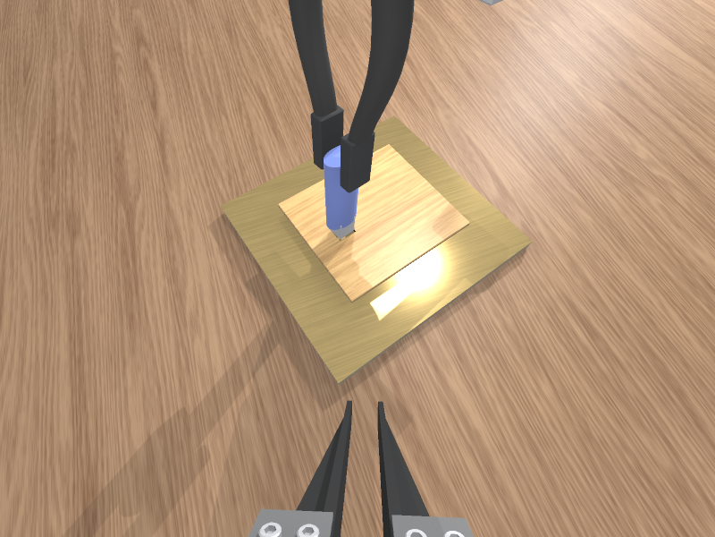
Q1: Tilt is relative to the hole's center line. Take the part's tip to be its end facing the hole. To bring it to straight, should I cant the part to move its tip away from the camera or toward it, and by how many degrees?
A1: Tip away from the camera, 5°
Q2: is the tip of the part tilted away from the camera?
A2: no
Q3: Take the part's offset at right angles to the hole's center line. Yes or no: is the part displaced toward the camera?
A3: Yes
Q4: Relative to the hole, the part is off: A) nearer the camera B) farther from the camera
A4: A
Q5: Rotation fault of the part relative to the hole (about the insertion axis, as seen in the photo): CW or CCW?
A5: CCW
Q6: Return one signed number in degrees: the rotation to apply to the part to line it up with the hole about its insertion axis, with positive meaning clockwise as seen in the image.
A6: 6
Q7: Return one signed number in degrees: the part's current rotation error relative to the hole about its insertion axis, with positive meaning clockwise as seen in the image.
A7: -6
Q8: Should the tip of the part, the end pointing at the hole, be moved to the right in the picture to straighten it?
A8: Yes
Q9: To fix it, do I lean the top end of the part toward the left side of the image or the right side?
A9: Left side
